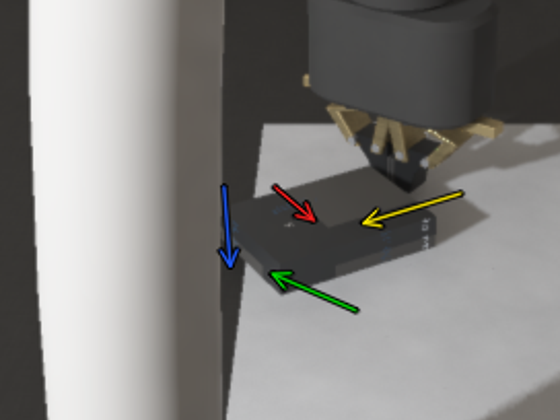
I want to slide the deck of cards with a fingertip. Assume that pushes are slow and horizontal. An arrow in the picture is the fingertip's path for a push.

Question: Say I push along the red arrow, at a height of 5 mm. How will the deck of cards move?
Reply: It slides along with almost no turn.
